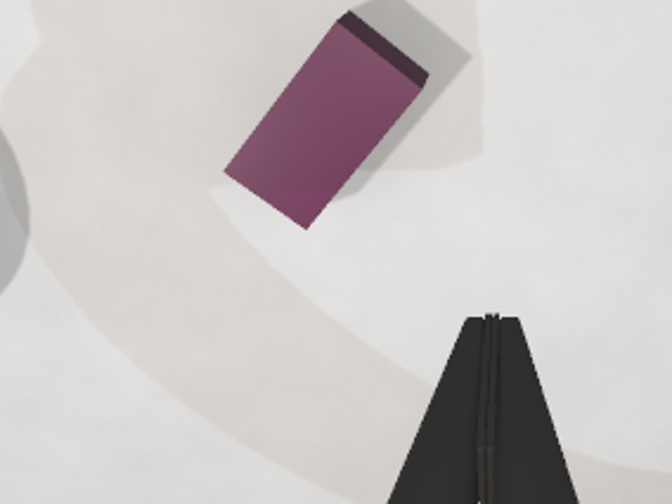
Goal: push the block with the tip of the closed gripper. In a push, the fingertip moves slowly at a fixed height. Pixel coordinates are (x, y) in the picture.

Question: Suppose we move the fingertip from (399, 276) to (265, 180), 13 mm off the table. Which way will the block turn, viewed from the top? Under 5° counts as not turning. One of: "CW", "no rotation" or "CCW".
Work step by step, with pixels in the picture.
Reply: In the picture, it goes mostly left.
The center of mass is at (327, 122).
The push's line passes below the center of mass.
Pushing left, below the center of mass, turns it clockwise.
Answer: CW
